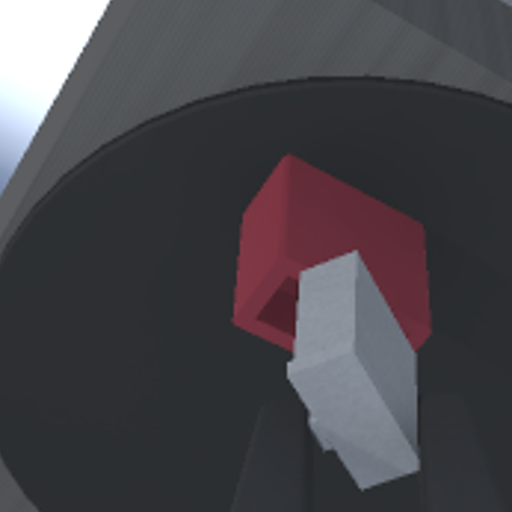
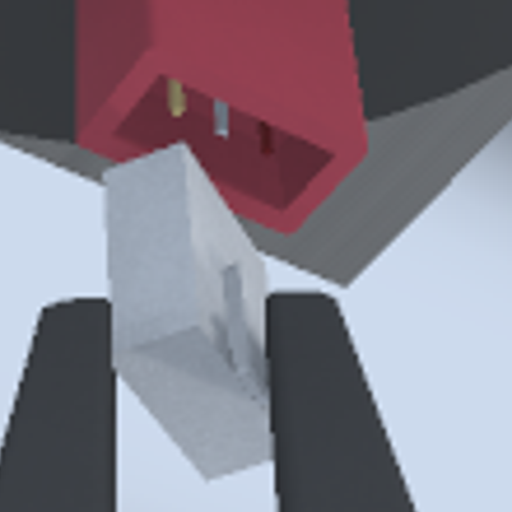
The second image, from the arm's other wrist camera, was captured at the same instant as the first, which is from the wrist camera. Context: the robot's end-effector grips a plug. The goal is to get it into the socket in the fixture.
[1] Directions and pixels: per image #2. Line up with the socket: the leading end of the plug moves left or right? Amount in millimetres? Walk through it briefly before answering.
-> Leading end at (186, 215), socket at (224, 145)
Gap along the axis ≈ 3.0 mm
Pushed straight in, it lands at (184, 188)
Its miss has a component of 42.2 px left
Scale that way ≈ 12.78 px/mm
Offset = 42.2 / 12.78 = 3.3 mm
Answer: Right, 3.3 mm

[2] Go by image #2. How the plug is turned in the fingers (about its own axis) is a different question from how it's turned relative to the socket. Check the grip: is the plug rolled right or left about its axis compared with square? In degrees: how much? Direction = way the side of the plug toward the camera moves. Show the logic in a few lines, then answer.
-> Across its leading end, its midline runs from (147, 229) to (225, 201)
Square in the fingers, that would run from (143, 218) to (229, 213)
So it's rolled about 24° left
Answer: Left, 24°

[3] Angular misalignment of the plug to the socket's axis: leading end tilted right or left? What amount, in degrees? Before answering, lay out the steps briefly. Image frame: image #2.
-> Leading end at (186, 215)
10 mm back along its center line: (194, 313)
If it were straight, that would be at (192, 309)
The difference has a component of 2.2 px right
At about 13.4 px/mm, that's 2.2 / 13.4 = 0.2 mm
Its tail end leans asin(0.2 / 10) = 1° that way, so its leading end points left
Answer: Left, 1°

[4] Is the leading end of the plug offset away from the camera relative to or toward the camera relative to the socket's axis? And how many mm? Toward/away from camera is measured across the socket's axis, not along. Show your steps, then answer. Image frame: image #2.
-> Image #2: leading end at (186, 215), socket at (224, 145)
Image #1: leading end at (359, 312), socket at (332, 326)
Let g be the gap along the axis, d the offset away from image #2's camera, and s the offset to the right in image #2
s ≈ -3.3 mm
In image #2 it looks 5.2 mm out along the axis: 0.68 g + 0.73 d + 0.01 s = 5.2
In image #1 it looks -1.6 mm out along the axis: 0.64 g - 0.77 d + 0.06 s = -1.6
Solving: g = 3.0 mm, d = 4.3 mm
Answer: Away, 4.3 mm

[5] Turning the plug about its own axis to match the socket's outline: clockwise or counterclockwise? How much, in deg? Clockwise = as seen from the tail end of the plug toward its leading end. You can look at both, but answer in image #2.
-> Counterclockwise, 32°

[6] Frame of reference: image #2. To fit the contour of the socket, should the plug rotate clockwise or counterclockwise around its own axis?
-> Counterclockwise

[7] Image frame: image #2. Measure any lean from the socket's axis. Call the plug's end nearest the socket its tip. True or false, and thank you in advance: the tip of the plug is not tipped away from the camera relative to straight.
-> True

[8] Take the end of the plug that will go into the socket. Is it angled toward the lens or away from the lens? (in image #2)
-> Toward the lens

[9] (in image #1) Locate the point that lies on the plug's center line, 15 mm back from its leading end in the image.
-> (357, 399)

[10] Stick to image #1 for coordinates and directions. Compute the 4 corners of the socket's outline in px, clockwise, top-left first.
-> (287, 275), (409, 334), (374, 374), (254, 318)

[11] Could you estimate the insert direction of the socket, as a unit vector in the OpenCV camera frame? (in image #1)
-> [-0.03, -0.67, 0.74]

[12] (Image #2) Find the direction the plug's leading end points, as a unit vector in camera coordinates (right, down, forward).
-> [-0.08, -0.75, 0.65]

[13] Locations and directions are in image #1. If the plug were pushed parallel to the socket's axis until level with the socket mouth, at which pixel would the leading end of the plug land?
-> (359, 295)
